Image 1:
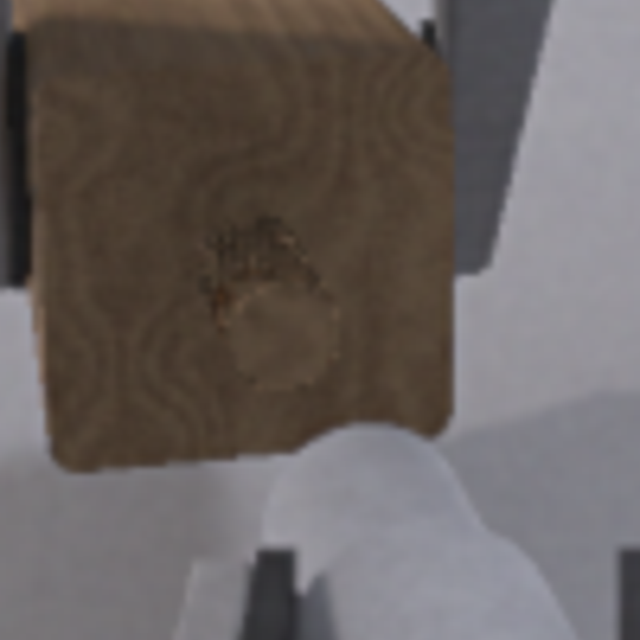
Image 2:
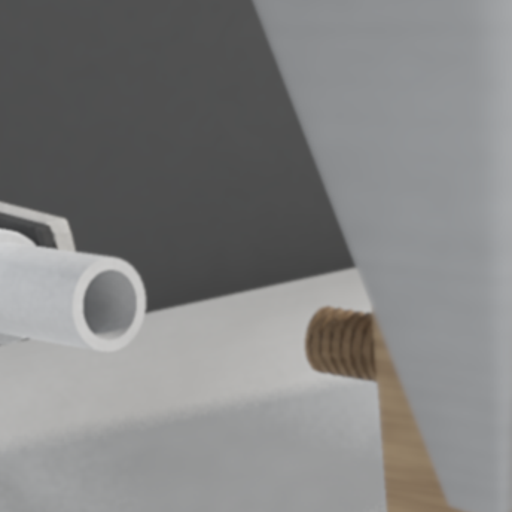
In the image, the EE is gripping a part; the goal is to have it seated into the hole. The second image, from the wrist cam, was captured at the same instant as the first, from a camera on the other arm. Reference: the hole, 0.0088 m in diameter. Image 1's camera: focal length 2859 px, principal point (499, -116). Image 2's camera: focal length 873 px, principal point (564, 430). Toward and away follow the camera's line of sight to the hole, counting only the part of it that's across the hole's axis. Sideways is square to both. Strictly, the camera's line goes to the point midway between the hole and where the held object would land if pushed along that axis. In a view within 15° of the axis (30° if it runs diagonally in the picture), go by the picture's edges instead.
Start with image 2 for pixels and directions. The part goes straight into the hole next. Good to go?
Yes. It's lined up and straight, so slide it straight in.

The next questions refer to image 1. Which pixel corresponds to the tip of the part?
(284, 337)

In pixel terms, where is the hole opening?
(363, 520)

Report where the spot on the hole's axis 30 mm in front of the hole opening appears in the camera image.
(282, 337)

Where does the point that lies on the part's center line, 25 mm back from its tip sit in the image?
(232, 222)

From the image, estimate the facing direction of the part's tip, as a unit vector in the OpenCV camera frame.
[0.23, 0.20, -0.95]

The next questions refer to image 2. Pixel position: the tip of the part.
(322, 339)

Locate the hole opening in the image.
(110, 305)

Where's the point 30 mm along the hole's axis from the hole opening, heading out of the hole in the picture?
(324, 339)

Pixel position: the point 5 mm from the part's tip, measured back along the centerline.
(361, 345)

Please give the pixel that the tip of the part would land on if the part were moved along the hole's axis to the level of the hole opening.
(110, 304)

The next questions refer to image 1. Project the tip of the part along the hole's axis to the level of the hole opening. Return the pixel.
(364, 518)
